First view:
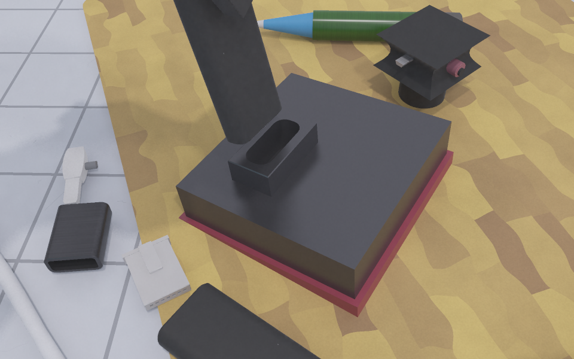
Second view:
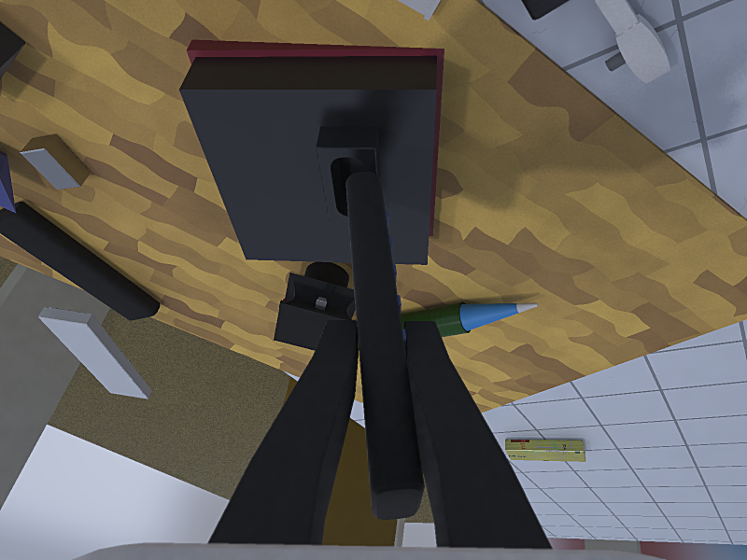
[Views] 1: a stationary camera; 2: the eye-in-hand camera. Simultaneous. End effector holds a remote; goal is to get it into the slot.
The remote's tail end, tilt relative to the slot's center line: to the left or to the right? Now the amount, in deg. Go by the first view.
Left, 7°

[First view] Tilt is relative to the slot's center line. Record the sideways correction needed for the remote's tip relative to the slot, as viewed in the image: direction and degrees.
Left, 7°

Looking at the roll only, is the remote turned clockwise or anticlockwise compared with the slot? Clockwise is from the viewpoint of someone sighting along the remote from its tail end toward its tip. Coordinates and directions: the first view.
Clockwise

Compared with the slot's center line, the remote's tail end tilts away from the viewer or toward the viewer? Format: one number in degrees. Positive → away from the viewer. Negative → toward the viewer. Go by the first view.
6

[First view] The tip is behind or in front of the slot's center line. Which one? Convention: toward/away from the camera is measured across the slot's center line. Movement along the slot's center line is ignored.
Behind

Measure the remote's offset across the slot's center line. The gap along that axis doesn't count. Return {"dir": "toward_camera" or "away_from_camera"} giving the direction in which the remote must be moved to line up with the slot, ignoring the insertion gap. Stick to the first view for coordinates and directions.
{"dir": "toward_camera"}
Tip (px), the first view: [255, 124]
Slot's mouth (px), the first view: [273, 141]
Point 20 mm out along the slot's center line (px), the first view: [267, 106]
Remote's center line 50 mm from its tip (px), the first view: [220, 20]
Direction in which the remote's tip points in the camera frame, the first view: [0.23, 0.74, 0.63]
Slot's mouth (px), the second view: [350, 188]
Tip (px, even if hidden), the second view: [364, 201]
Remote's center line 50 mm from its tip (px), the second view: [376, 312]
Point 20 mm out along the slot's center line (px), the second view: [344, 226]
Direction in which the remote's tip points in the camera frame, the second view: [-0.09, -0.79, 0.60]
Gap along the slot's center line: 9 mm
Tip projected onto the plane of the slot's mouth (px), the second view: [366, 183]
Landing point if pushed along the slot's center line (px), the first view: [258, 140]

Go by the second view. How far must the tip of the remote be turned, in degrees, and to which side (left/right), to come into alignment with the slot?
9 degrees, right

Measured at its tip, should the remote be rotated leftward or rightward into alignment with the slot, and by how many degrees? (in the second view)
Rightward, 9°
